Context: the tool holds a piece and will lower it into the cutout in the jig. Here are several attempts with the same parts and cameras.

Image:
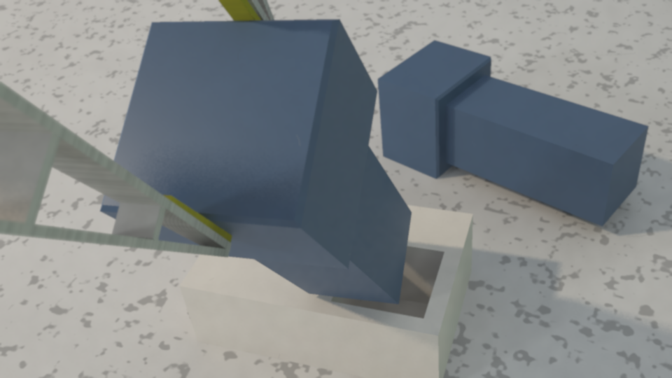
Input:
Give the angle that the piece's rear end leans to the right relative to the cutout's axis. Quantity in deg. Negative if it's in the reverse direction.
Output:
-13
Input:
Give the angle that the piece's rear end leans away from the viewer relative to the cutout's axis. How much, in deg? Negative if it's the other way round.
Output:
-30
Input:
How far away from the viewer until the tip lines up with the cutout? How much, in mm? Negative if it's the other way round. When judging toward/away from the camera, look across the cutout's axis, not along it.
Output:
-0.6
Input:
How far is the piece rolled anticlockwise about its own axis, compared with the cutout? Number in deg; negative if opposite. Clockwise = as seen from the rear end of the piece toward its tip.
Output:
3
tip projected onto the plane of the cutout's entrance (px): (362, 276)
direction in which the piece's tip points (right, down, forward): [0.29, 0.33, 0.90]

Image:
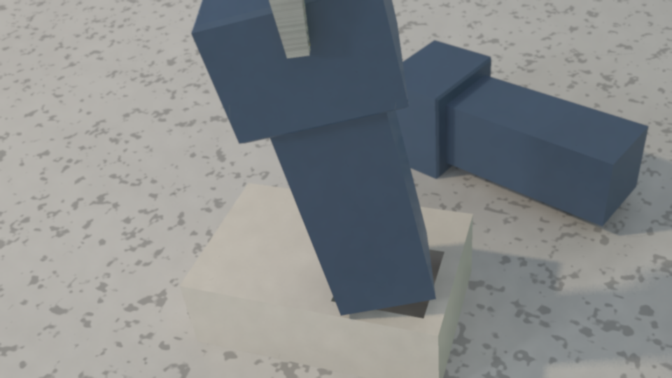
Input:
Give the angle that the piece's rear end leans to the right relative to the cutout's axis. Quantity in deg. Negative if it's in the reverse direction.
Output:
-9
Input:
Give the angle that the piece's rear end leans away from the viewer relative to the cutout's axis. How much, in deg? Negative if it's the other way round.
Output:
-1
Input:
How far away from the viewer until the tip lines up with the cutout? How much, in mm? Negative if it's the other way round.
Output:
3.0
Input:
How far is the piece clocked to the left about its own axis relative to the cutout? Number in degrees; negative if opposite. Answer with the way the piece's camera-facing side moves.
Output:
-18
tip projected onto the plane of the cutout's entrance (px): (386, 282)
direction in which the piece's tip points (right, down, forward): [0.26, 0.74, 0.62]

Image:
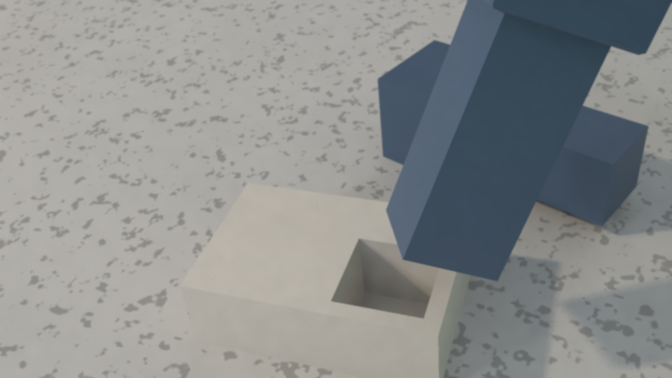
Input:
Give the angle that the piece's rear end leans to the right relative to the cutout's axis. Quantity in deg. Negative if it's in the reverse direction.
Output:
22
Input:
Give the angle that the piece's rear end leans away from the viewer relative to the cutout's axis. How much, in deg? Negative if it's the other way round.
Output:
16
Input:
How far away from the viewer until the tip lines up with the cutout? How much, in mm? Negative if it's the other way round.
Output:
5.4
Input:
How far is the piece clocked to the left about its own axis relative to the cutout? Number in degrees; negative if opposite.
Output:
-23
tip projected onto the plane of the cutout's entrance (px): (439, 286)
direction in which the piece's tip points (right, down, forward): [-0.31, 0.87, 0.40]

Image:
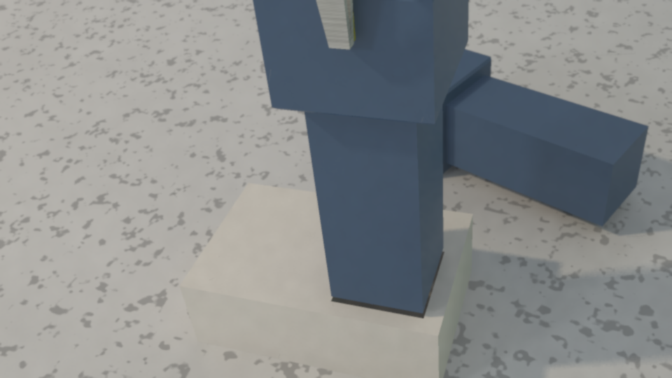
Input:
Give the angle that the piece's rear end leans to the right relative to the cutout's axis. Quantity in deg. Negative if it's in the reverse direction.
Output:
0
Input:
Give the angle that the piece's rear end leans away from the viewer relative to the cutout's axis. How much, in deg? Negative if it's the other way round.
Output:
0
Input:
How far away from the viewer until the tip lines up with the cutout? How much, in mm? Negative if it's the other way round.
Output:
0.0
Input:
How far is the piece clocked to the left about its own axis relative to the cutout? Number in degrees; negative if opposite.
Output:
0
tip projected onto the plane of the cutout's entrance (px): (389, 275)
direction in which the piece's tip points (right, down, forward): [0.10, 0.78, 0.62]

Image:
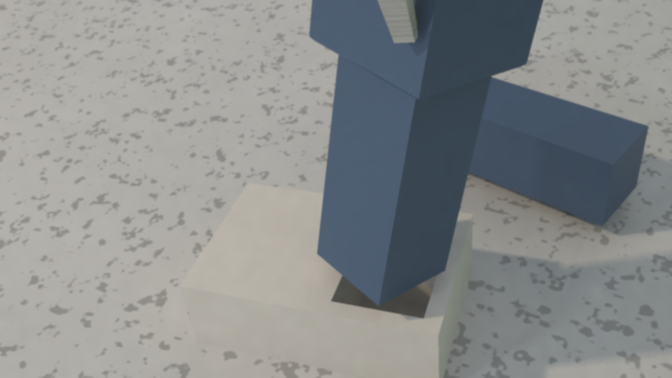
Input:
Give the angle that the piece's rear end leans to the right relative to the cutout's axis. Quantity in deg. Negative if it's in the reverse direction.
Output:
11
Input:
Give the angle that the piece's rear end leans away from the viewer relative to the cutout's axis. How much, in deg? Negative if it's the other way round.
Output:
5
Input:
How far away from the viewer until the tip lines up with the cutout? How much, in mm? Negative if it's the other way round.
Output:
-1.2
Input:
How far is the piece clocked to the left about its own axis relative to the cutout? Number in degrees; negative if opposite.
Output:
31
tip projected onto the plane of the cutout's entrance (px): (381, 273)
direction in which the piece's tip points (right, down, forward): [-0.10, 0.83, 0.55]
